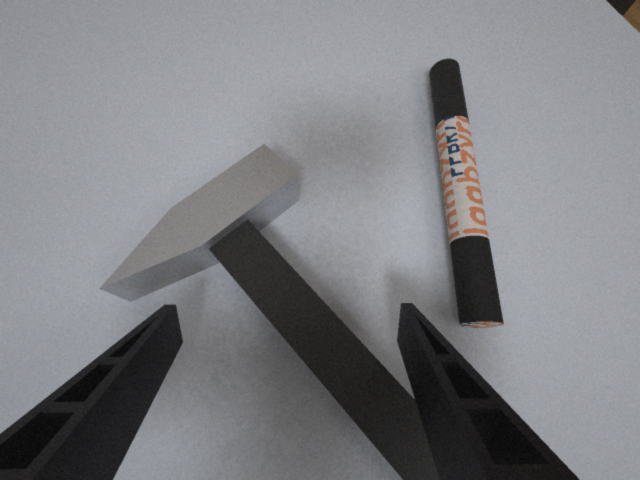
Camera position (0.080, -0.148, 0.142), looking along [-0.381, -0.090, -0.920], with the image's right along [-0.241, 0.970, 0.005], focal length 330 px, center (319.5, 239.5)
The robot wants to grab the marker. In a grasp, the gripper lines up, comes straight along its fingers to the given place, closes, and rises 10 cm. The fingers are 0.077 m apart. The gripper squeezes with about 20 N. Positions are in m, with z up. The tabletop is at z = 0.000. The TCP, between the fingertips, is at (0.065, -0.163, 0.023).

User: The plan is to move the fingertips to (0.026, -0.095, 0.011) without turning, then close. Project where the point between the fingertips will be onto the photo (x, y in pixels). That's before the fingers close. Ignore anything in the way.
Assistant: (476, 274)

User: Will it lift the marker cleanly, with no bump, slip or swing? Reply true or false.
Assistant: true

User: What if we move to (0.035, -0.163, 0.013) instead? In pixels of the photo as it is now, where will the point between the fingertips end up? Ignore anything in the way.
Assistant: (311, 254)

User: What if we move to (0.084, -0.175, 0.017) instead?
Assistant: (241, 372)
